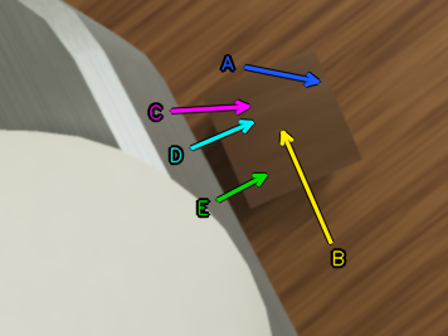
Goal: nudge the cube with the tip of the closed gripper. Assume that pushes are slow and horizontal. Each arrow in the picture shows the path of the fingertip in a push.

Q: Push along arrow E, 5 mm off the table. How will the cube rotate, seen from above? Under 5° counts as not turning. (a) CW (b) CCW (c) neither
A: b

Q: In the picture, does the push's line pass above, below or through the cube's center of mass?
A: Below it

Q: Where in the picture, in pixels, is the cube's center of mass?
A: (282, 129)

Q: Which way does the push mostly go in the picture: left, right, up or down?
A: right
